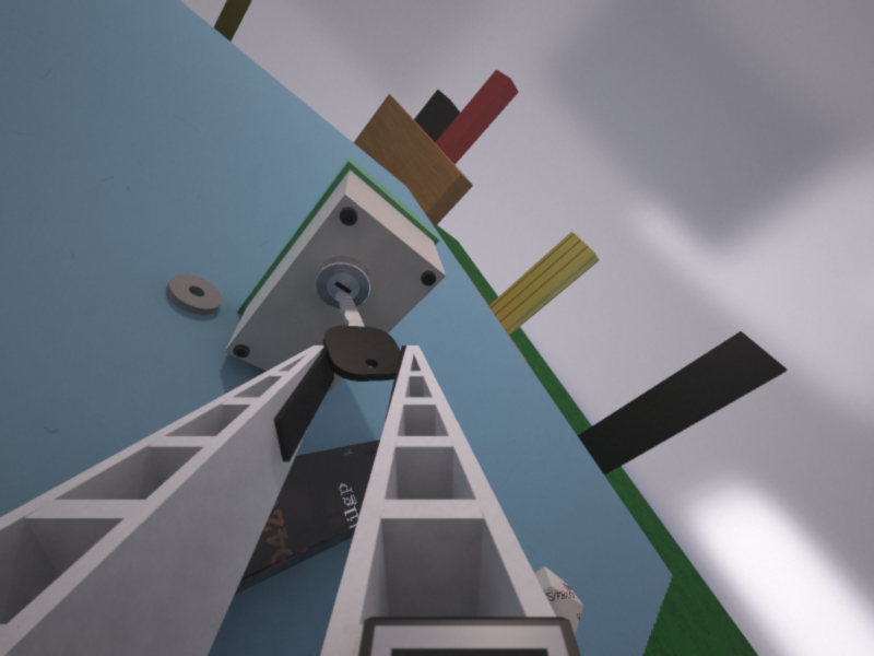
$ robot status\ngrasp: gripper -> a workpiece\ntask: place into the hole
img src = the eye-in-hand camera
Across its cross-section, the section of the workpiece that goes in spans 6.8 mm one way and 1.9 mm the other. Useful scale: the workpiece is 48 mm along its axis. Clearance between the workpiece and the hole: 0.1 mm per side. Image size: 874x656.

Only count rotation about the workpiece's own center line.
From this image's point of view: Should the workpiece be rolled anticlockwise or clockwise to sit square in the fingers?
Anticlockwise
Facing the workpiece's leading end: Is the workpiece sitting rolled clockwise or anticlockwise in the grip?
Anticlockwise
